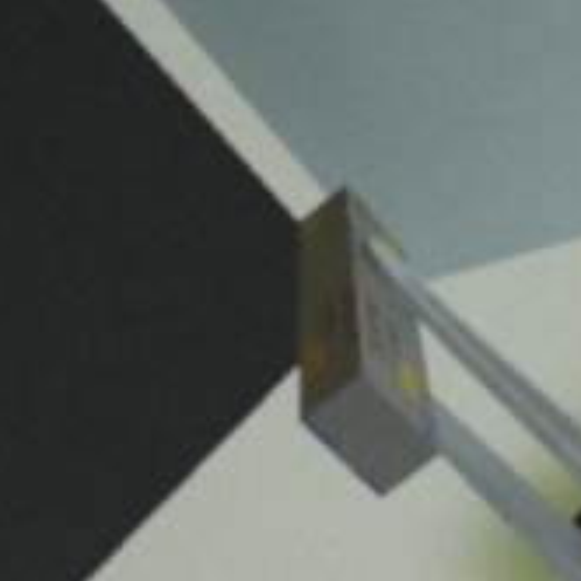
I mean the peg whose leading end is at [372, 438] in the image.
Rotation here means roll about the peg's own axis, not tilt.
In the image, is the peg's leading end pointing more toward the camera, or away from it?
toward
